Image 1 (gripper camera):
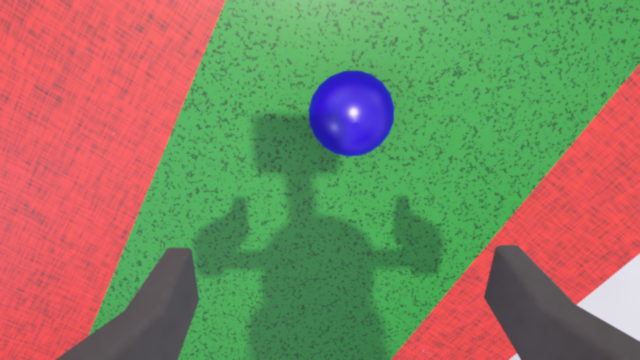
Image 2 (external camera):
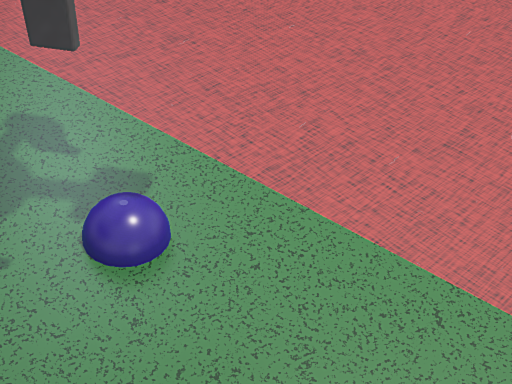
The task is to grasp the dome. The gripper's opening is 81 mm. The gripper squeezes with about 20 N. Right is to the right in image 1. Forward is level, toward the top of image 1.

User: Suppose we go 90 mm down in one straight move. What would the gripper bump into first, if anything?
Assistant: Nothing
